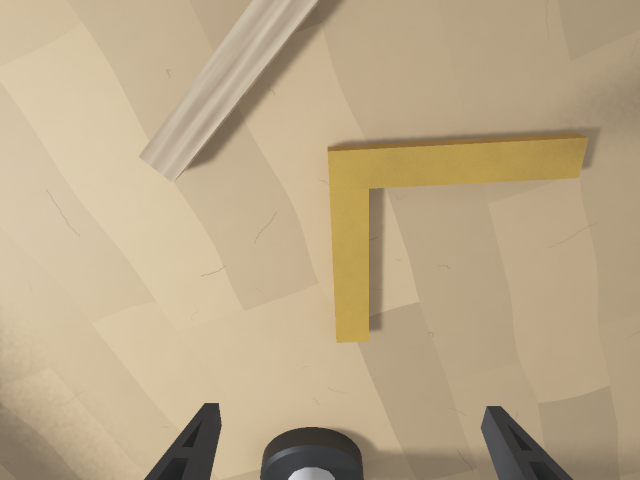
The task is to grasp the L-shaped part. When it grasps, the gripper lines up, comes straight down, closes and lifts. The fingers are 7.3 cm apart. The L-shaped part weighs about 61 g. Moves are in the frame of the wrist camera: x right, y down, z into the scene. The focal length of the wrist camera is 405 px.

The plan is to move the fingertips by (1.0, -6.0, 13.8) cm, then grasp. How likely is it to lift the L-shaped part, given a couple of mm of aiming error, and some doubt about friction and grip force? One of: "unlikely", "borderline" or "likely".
borderline
